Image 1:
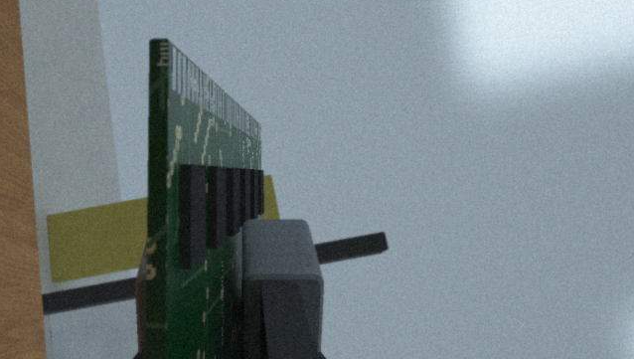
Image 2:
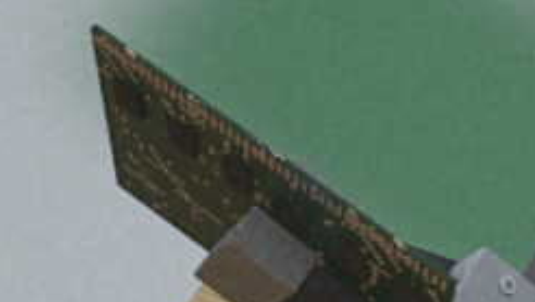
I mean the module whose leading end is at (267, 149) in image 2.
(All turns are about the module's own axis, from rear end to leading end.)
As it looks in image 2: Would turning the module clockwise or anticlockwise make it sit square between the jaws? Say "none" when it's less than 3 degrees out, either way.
Anticlockwise
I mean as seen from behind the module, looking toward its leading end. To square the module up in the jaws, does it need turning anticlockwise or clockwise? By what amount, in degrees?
Clockwise, 8 degrees
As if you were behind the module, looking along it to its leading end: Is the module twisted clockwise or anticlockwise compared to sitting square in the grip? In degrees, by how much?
Anticlockwise, 8 degrees
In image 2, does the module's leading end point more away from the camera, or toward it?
Toward
